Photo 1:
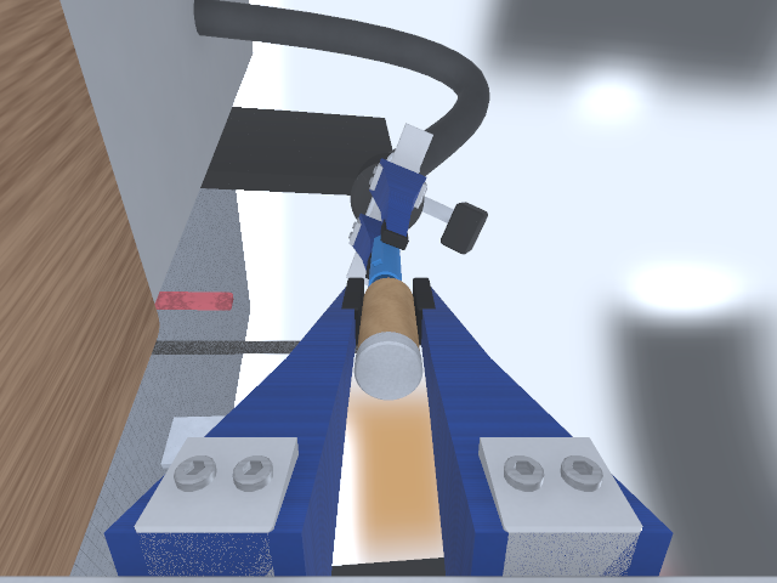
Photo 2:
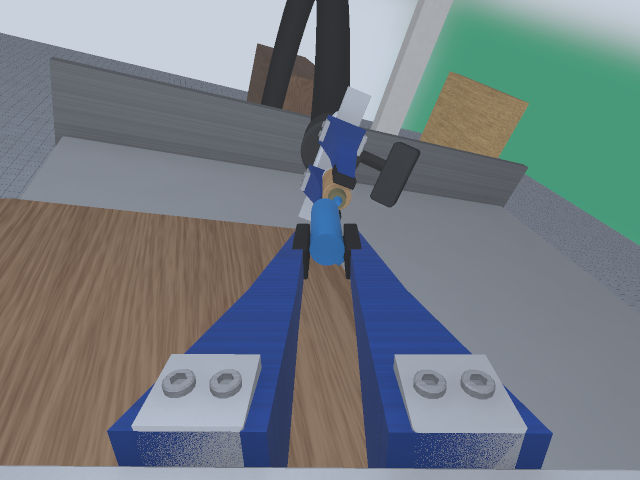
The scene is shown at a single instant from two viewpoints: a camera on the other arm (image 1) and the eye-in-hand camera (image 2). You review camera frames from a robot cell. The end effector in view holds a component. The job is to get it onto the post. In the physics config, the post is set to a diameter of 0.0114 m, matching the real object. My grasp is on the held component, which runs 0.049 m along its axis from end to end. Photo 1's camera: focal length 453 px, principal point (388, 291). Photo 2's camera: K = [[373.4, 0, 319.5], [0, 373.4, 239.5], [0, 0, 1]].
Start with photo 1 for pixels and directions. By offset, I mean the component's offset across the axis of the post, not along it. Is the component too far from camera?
Yes
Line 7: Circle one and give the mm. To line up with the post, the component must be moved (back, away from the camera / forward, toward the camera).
Forward, toward the camera, 7.8 mm
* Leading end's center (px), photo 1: (385, 287)
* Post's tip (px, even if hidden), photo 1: (388, 286)
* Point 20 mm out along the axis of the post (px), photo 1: (388, 269)
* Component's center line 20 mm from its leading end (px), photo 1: (385, 271)
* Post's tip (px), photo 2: (337, 203)
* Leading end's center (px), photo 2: (324, 211)
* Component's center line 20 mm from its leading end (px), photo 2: (325, 224)
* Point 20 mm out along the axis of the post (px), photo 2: (339, 215)
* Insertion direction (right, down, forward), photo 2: [0.01, -0.40, 0.92]
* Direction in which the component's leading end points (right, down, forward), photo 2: [-0.01, -0.40, 0.91]
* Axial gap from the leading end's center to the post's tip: 17.9 mm
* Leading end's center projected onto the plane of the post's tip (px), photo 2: (324, 201)
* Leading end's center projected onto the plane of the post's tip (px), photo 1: (384, 305)
